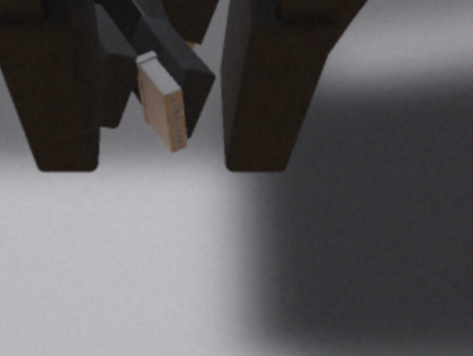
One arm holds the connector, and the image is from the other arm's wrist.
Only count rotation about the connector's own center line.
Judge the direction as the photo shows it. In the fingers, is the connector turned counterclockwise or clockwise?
counterclockwise

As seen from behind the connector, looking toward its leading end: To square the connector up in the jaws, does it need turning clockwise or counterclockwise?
counterclockwise

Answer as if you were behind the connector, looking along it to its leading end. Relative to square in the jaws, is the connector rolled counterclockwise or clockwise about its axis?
clockwise

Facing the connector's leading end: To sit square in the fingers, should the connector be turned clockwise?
yes
